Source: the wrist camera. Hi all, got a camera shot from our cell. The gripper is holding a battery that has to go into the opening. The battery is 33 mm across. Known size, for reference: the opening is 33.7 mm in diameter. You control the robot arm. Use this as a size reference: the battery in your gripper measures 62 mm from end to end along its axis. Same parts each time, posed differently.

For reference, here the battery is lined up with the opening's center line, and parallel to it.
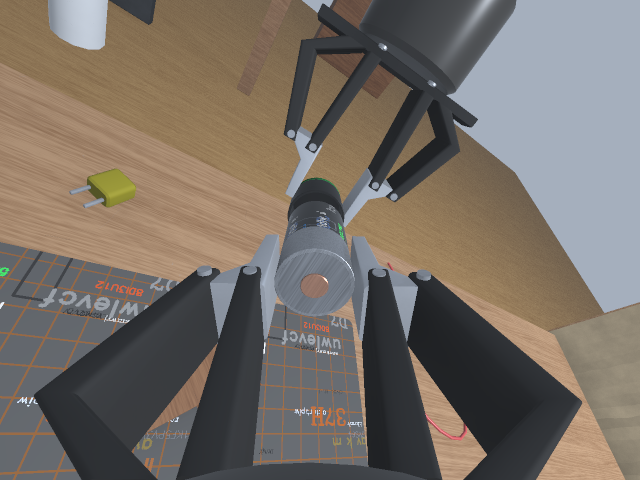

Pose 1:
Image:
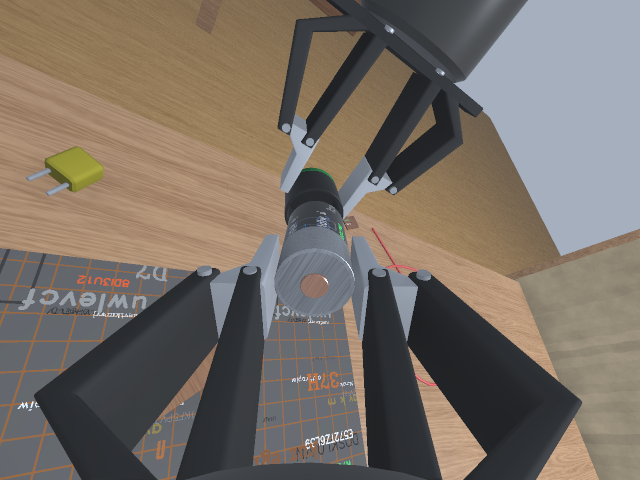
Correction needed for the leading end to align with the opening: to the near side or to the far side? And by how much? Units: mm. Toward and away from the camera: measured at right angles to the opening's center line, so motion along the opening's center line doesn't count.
Near side, 2 mm
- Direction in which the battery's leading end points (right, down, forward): [-0.01, -0.43, 0.90]

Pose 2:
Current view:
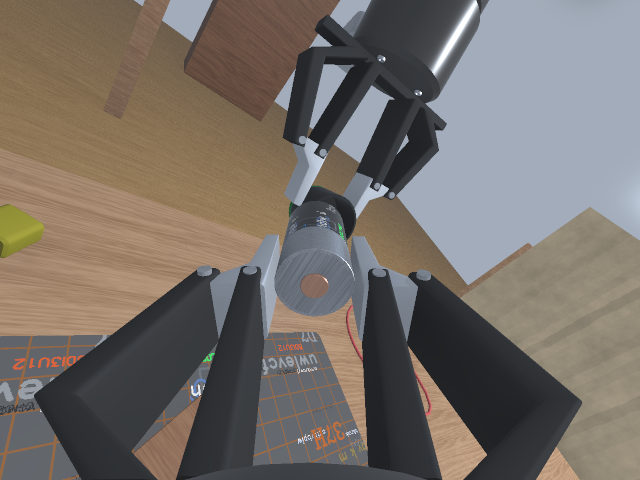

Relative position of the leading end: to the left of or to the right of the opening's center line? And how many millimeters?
Left, 14 mm
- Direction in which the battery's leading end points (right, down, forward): [-0.01, -0.43, 0.90]

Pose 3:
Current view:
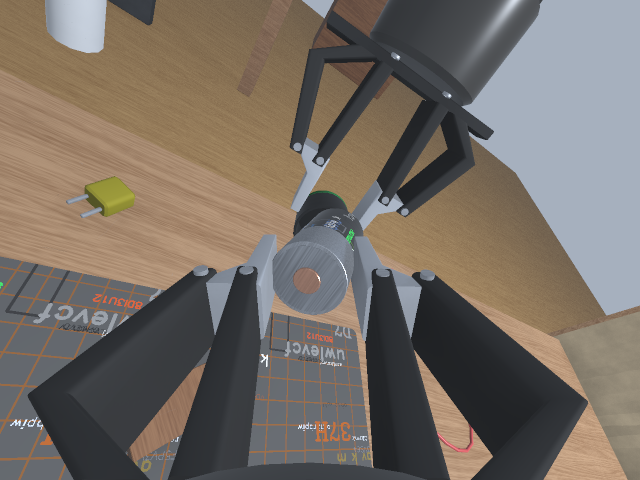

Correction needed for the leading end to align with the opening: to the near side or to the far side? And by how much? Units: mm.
Far side, 1 mm

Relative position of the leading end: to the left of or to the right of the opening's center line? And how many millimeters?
Right, 8 mm
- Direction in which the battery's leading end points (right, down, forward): [0.24, -0.32, 0.92]

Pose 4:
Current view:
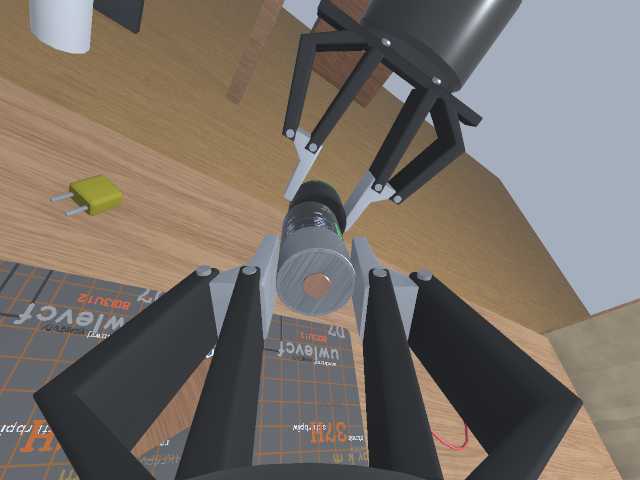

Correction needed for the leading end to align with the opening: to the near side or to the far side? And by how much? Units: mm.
Near side, 2 mm

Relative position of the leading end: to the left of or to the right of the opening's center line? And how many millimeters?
Left, 4 mm
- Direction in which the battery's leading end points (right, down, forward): [-0.07, -0.42, 0.91]

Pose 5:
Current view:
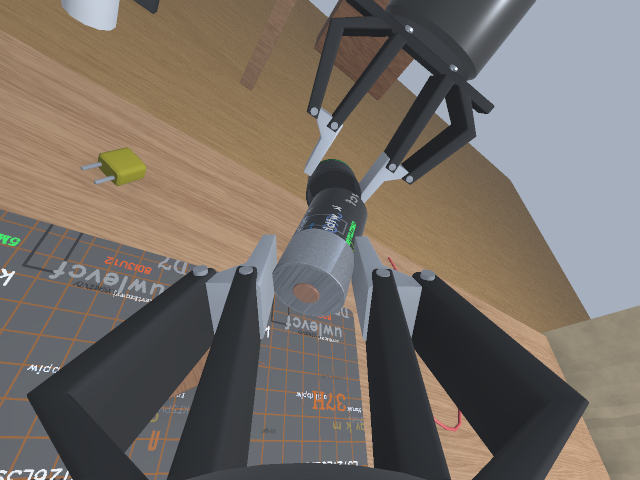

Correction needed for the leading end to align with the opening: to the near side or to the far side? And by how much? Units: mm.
Near side, 2 mm

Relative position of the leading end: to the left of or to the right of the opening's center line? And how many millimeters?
Right, 1 mm
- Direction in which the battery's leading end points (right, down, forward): [0.27, -0.62, 0.74]

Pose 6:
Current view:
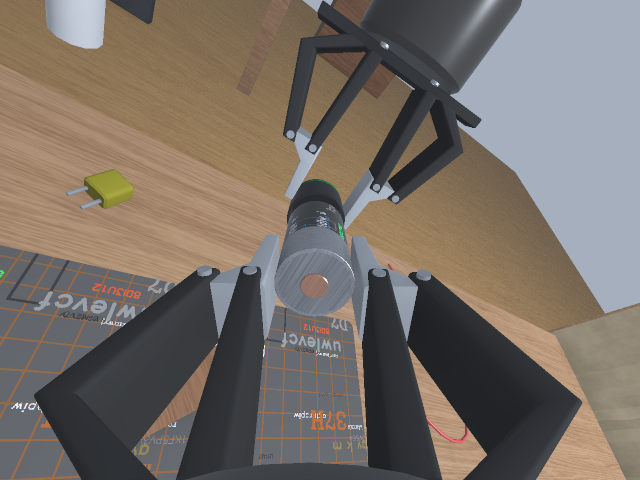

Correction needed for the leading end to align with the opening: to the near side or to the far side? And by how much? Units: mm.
0 mm

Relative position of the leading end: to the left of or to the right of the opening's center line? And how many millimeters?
0 mm
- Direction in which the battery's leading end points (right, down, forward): [-0.01, -0.43, 0.90]

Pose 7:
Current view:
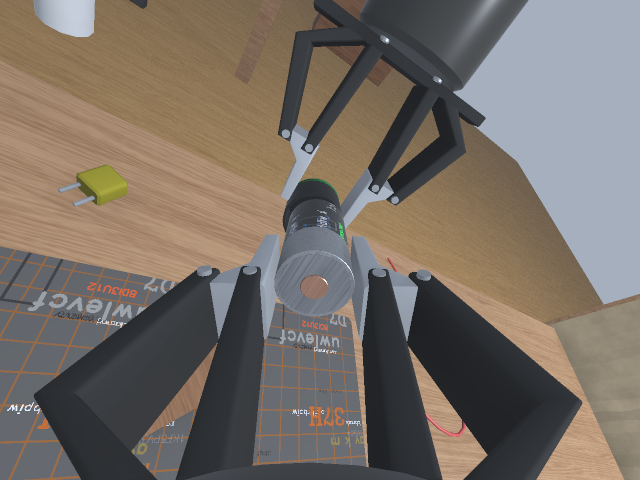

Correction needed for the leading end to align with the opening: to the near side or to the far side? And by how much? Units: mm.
Far side, 1 mm

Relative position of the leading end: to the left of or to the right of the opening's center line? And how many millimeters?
Right, 2 mm
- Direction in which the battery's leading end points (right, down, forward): [0.00, -0.45, 0.89]
